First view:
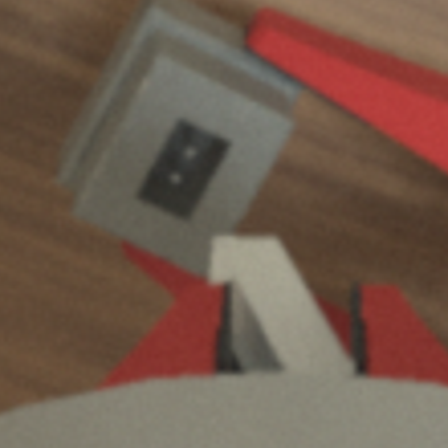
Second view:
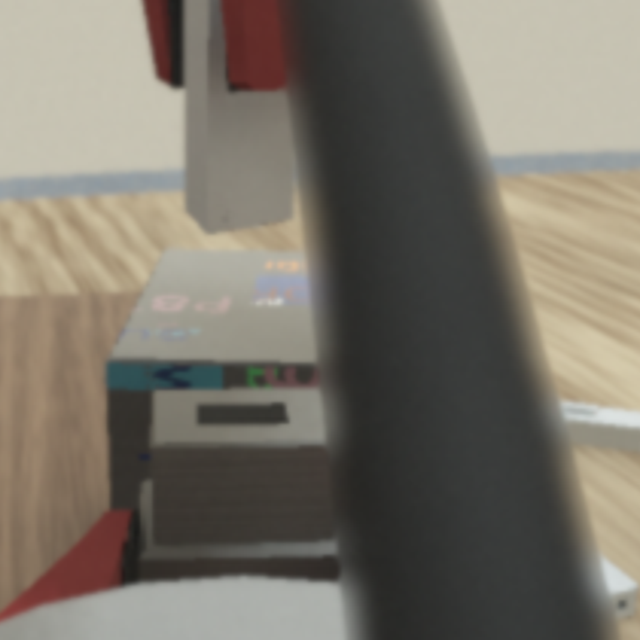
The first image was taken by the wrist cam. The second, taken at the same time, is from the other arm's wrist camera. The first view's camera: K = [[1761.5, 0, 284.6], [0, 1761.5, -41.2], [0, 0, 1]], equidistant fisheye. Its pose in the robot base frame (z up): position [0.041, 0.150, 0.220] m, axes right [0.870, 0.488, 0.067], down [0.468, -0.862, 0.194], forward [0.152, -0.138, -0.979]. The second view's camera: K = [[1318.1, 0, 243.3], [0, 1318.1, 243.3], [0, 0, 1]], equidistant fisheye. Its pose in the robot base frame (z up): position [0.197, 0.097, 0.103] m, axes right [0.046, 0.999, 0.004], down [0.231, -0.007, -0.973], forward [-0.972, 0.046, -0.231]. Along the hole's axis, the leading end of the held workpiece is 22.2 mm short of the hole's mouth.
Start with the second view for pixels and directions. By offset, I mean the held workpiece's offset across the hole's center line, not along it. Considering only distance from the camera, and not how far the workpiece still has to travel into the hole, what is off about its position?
It is too close to the camera
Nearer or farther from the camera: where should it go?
farther
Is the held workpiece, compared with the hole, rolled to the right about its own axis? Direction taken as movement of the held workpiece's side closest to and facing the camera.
yes
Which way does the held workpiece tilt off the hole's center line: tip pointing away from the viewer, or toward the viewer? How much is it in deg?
11.4° away
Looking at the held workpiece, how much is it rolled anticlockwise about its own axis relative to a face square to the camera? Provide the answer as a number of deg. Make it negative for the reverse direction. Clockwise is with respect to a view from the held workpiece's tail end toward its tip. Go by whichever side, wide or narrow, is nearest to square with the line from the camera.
24.5
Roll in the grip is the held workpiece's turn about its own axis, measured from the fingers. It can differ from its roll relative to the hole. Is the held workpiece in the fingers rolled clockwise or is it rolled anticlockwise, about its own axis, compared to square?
clockwise
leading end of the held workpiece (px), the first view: [238, 282]
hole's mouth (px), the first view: [183, 170]
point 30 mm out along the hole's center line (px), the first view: [194, 286]
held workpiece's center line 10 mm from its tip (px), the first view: [266, 336]
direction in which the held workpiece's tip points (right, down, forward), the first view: [-0.26, -0.29, 0.92]
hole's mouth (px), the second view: [242, 414]
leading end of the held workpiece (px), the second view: [238, 217]
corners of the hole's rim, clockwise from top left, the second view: [196, 404], [284, 402], [289, 424], [197, 425]
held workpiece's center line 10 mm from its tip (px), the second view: [240, 119]
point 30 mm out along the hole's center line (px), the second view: [243, 128]
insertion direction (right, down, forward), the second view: [0.00, 0.97, 0.25]
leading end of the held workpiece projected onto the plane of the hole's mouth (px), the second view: [238, 432]
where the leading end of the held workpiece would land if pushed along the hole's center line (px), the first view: [224, 197]
